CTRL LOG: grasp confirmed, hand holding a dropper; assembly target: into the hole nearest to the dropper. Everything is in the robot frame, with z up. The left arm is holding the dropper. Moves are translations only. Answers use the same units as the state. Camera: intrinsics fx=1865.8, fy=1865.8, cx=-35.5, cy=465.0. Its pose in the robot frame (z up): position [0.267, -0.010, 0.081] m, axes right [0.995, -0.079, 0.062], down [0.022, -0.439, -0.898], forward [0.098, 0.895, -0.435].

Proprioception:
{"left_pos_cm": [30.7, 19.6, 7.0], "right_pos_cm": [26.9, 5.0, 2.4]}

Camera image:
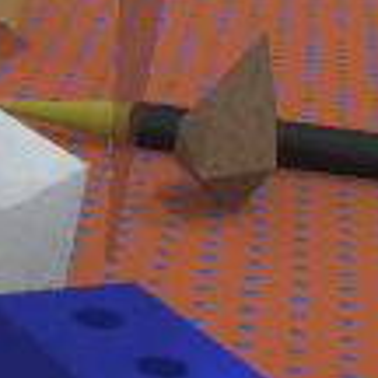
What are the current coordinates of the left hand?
[30.7, 19.6, 7.0]
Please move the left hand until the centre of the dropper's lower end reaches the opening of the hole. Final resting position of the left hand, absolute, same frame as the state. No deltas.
[30.7, 19.6, 6.2]
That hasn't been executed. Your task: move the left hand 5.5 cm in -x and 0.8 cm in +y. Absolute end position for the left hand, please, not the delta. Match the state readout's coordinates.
[25.2, 20.4, 7.0]
